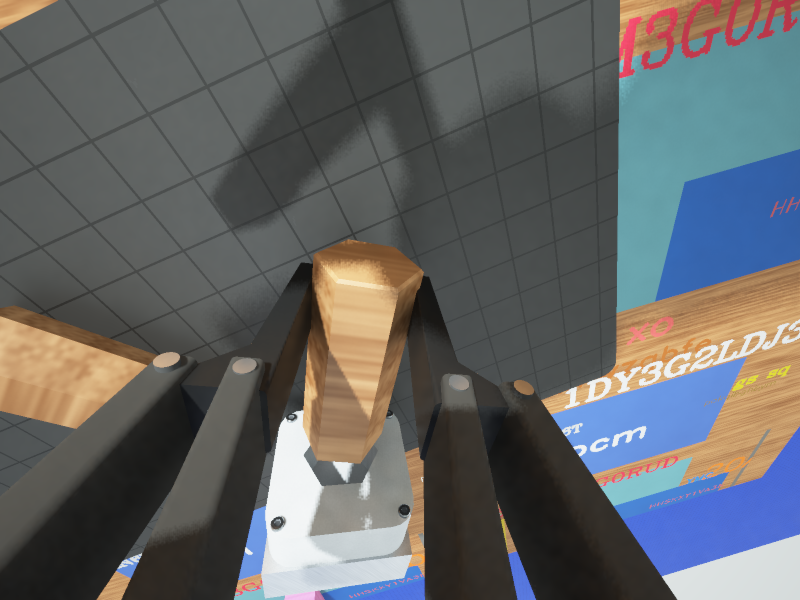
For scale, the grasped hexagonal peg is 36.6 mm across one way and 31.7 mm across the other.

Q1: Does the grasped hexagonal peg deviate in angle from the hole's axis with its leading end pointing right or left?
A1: Left

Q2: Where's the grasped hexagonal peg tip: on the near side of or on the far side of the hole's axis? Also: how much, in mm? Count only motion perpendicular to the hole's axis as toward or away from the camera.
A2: 1.6 mm to the near side

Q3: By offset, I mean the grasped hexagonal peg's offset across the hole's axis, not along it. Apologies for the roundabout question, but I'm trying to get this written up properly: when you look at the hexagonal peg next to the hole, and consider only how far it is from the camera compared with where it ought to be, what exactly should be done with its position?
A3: Move it farther from the camera

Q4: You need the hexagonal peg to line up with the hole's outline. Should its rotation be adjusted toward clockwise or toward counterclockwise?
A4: It should be adjusted toward counterclockwise.

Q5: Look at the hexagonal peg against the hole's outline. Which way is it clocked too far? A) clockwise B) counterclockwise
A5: A

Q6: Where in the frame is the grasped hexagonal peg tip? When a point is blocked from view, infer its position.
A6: (342, 431)

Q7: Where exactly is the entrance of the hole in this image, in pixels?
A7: (341, 452)

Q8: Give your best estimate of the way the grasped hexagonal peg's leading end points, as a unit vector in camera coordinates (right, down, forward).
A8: [-0.19, 0.83, 0.52]

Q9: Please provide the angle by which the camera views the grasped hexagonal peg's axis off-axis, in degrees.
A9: 36

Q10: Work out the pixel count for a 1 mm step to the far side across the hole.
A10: 1.8

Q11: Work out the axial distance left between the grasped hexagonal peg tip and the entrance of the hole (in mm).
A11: 18.7

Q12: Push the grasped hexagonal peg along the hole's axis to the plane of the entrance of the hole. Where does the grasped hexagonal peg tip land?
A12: (340, 455)

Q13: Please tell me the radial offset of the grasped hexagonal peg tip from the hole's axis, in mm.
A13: 1.7
